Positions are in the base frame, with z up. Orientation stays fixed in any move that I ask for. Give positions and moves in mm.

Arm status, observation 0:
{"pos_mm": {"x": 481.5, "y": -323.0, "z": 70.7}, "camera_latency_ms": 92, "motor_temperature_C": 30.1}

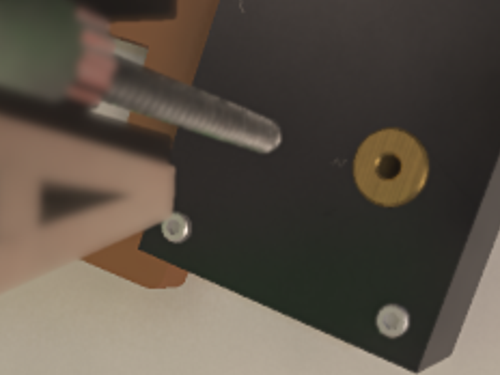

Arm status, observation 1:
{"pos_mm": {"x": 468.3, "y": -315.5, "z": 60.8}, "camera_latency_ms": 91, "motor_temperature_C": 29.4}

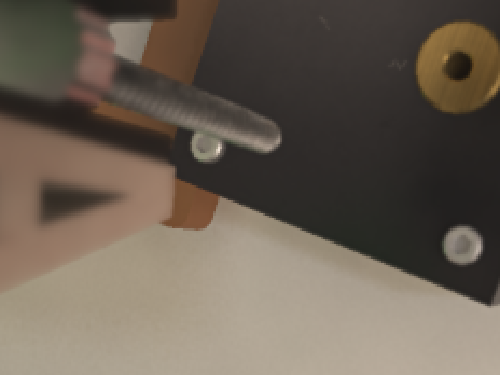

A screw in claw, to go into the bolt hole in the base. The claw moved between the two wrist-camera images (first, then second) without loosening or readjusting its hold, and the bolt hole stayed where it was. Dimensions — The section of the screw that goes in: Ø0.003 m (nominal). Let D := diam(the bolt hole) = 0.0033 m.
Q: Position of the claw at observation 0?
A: {"x": 481.5, "y": -323.0, "z": 70.7}
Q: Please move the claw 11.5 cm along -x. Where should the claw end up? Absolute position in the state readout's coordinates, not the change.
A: {"x": 353.3, "y": -315.5, "z": 60.8}
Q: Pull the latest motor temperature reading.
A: 29.4 C
